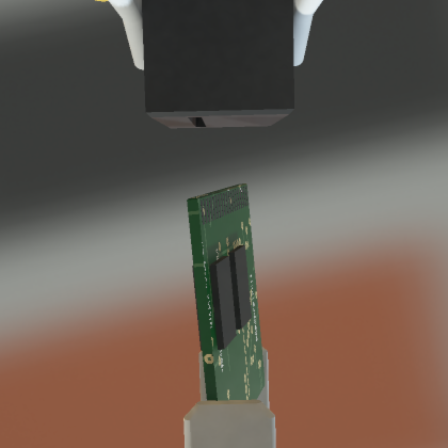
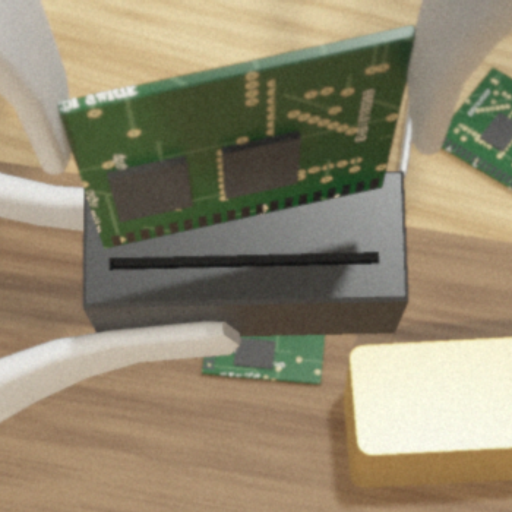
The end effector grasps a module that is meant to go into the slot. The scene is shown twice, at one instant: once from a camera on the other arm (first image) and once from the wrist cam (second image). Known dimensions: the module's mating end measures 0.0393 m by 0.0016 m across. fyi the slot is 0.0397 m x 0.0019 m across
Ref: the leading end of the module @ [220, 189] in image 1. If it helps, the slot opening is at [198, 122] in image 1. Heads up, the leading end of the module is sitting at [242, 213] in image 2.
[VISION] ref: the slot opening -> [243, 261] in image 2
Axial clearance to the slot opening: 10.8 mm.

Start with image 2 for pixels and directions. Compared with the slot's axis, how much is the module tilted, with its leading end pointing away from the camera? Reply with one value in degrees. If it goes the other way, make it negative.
-4

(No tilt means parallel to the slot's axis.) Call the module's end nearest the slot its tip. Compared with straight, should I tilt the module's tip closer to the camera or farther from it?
Farther from the camera.

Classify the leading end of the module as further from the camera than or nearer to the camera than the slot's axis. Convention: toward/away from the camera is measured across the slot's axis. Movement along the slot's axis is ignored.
further

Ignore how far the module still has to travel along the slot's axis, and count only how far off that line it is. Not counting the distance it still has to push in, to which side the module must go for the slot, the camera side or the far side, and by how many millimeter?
To the camera side, 3.3 mm.

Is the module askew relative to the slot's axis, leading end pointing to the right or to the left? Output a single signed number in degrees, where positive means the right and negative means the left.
0

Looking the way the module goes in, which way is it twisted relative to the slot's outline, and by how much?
Counterclockwise, 12°

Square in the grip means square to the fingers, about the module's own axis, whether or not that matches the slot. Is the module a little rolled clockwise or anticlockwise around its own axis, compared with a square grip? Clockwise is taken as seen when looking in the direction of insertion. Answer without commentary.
anticlockwise
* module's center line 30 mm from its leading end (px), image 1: [237, 369]
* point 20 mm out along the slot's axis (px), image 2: [241, 214]
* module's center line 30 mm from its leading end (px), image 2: [238, 106]
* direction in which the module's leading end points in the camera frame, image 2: [0.03, 0.23, 0.97]
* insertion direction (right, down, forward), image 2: [0.04, 0.16, 0.99]
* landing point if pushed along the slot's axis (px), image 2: [243, 239]
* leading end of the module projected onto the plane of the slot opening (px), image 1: [219, 122]
